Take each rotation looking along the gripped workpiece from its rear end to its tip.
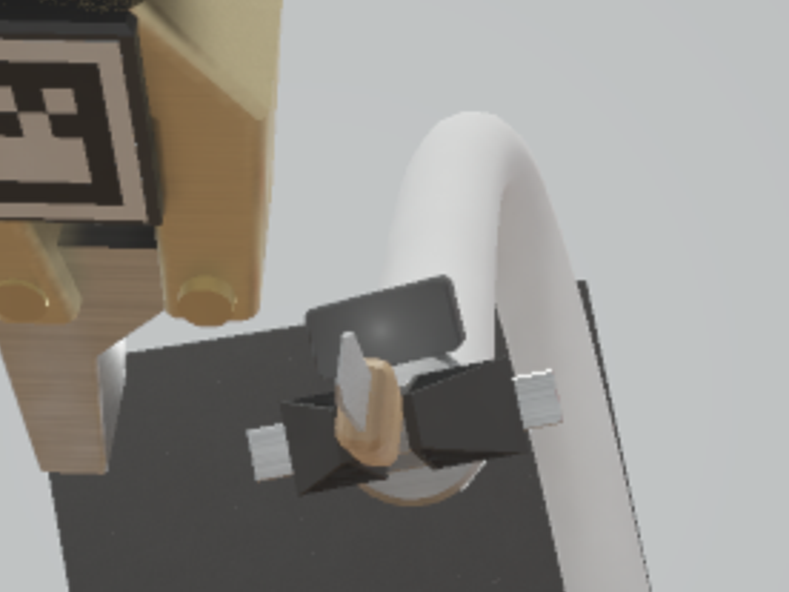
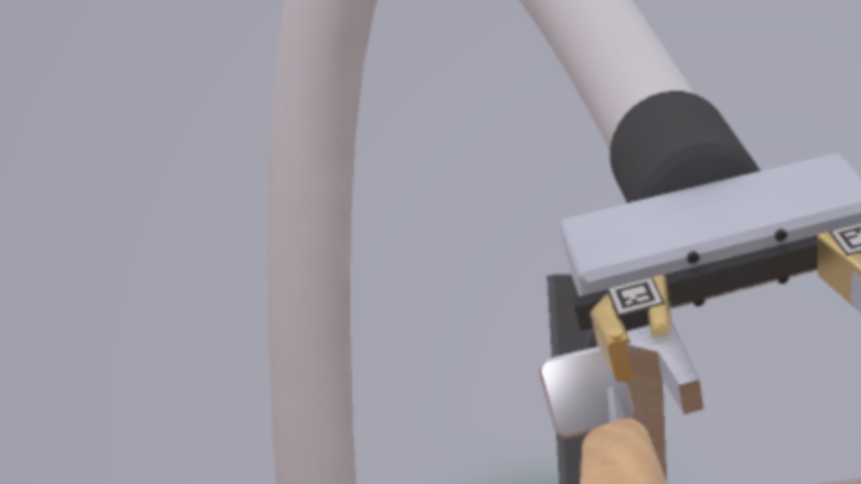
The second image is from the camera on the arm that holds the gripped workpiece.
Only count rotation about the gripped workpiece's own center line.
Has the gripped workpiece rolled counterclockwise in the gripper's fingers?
yes
